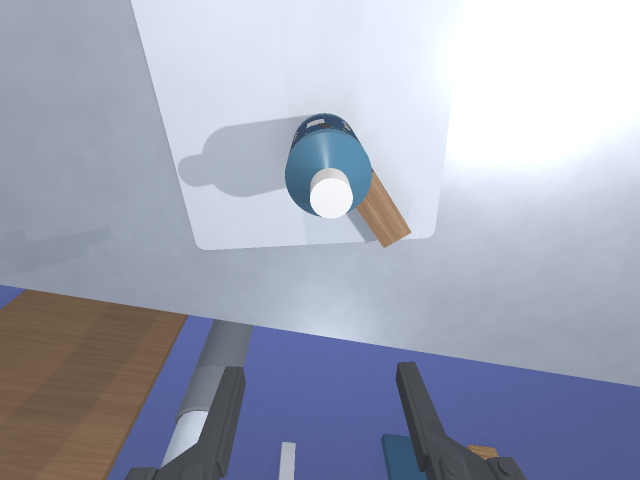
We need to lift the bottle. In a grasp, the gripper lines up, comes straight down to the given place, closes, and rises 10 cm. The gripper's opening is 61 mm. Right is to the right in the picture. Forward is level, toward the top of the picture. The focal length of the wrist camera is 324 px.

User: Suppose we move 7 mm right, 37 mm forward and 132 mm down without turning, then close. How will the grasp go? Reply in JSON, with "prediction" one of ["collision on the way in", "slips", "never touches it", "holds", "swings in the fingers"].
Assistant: {"prediction": "holds"}

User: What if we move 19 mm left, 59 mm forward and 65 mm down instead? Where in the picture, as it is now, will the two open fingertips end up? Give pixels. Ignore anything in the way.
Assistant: [216, 182] and [340, 179]

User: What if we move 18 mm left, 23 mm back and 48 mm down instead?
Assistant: [233, 331] and [341, 328]

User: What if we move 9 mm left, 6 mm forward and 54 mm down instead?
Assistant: [245, 283] and [358, 280]

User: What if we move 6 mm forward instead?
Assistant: [242, 364] and [398, 360]
